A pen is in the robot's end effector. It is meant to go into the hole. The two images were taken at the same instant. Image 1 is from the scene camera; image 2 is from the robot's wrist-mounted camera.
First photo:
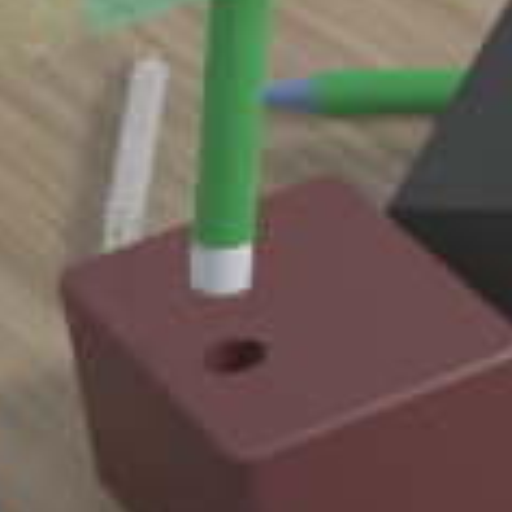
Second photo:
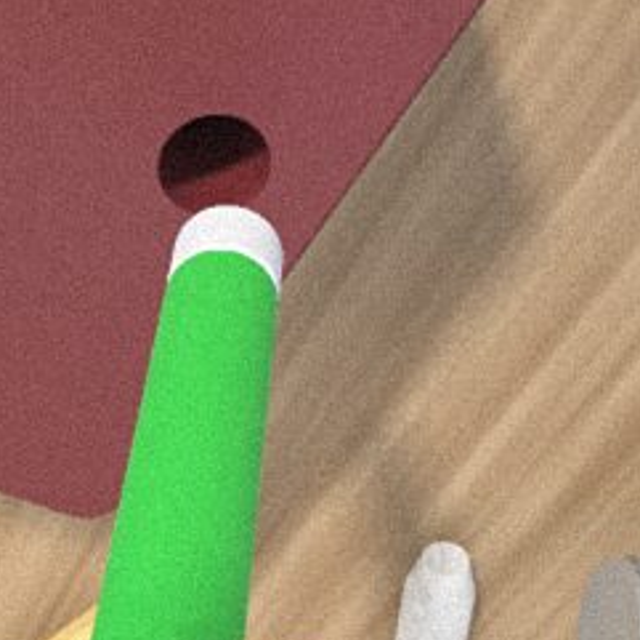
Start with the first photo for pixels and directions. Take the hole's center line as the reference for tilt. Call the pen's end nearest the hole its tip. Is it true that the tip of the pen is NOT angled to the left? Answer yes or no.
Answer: no

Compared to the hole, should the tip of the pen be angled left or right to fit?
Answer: Right.

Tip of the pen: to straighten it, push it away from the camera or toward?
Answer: Away

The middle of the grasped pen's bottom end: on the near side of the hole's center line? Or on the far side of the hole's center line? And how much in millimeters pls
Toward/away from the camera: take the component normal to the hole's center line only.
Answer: Far side, 0.2 mm

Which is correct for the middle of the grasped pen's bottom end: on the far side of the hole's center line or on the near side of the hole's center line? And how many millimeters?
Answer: Far side, 0.2 mm
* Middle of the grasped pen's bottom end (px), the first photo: (219,286)
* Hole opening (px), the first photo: (233,356)
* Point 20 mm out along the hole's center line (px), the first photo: (214,248)
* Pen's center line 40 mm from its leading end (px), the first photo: (236,54)
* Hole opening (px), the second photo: (214,166)
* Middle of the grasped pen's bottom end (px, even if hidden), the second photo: (229,251)
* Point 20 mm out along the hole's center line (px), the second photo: (238,297)
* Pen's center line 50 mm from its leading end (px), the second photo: (170,625)
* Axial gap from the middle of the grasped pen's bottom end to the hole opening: 12.9 mm
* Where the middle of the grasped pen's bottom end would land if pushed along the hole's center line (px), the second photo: (214,170)
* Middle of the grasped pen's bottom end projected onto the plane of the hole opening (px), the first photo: (231,355)

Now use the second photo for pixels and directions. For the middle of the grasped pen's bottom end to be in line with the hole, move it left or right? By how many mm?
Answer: Right, 0.1 mm
